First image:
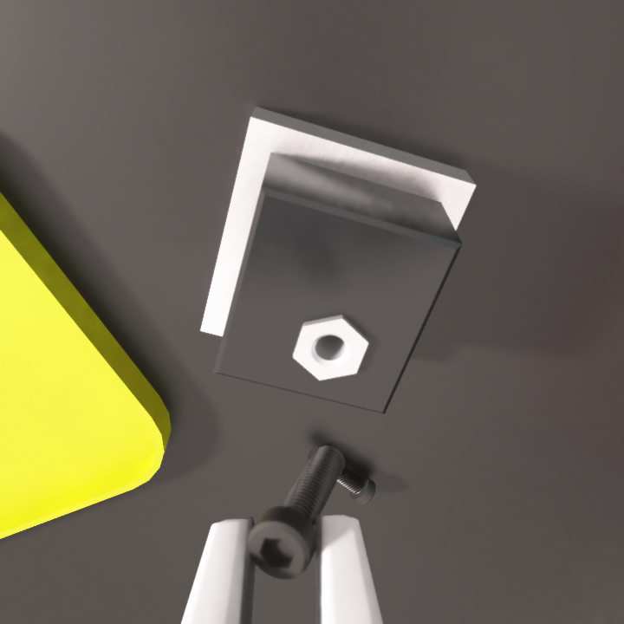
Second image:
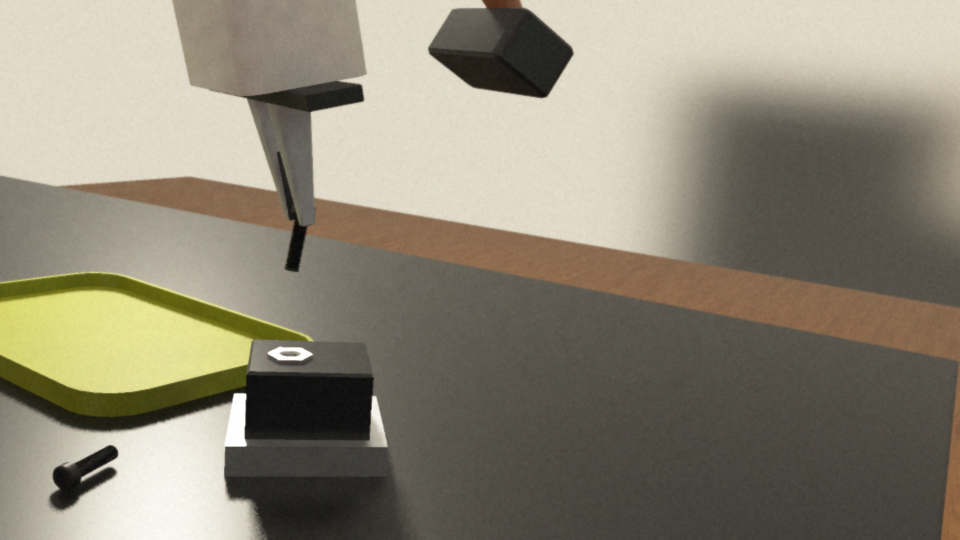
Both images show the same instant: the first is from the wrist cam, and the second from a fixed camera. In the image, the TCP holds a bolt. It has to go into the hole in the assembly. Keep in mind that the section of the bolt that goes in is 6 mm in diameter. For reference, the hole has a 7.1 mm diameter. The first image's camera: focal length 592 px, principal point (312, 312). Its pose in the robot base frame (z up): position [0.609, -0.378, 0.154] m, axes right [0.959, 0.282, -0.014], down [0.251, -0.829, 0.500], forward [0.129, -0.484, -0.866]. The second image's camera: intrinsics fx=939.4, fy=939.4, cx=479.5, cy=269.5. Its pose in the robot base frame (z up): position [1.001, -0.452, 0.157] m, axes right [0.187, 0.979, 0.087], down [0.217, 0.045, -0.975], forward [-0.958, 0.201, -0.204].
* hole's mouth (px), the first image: (330, 350)
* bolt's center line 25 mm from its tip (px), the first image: (281, 545)
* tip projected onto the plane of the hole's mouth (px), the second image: (287, 353)
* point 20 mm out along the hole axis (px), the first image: (331, 406)
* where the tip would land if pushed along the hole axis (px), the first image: (327, 353)
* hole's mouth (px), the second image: (290, 353)
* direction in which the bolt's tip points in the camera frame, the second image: [-0.16, 0.97, -0.17]
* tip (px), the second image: (291, 270)
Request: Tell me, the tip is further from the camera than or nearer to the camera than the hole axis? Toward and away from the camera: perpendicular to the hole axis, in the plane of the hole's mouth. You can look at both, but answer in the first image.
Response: further
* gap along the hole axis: 34.1 mm
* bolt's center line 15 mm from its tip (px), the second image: (298, 233)
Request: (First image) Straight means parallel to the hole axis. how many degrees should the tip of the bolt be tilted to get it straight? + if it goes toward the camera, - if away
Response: +15°
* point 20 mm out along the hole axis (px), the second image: (292, 305)
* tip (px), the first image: (329, 459)
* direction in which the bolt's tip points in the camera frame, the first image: [0.30, -0.25, 0.92]
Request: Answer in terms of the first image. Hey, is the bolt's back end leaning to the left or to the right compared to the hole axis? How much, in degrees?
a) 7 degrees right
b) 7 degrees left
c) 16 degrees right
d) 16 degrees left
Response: d
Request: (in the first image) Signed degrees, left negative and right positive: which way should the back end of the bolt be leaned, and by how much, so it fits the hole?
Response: +16°
